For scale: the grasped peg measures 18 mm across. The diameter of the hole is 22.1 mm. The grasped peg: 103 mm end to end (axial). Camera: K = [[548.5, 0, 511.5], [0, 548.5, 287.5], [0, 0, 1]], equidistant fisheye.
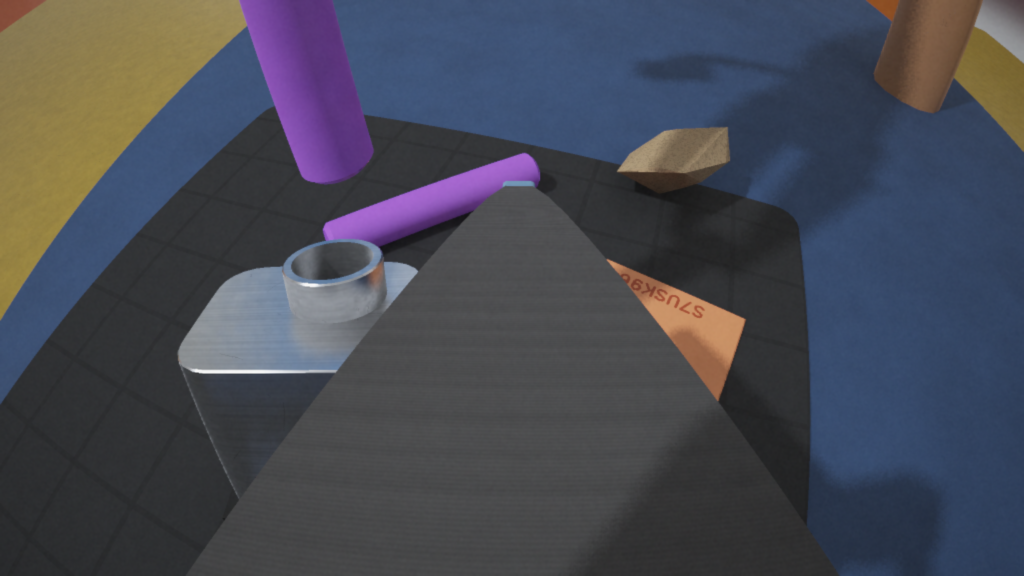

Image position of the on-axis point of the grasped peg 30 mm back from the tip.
(301, 50)

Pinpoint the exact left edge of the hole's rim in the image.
(291, 266)

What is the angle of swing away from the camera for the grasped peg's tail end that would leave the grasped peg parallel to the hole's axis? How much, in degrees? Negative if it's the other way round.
+14

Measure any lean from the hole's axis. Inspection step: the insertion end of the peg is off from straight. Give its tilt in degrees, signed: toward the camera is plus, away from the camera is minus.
-14°

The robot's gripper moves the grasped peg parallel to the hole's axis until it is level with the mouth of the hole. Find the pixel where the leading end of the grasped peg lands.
(351, 264)

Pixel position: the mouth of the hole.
(332, 259)

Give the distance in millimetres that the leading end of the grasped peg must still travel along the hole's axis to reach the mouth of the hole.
25.9 mm

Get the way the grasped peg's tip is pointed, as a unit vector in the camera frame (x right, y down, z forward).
[0.10, 0.69, 0.72]

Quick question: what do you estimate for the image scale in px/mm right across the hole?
3.8

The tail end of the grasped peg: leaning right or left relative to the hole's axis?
Left

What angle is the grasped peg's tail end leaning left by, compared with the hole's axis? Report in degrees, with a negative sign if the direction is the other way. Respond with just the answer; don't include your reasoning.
+11

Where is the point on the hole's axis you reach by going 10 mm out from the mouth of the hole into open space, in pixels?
(326, 224)

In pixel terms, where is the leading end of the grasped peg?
(338, 166)

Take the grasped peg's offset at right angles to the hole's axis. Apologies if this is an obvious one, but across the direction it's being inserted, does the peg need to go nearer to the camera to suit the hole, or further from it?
further

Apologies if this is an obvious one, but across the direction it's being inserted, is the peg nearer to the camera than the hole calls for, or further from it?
nearer
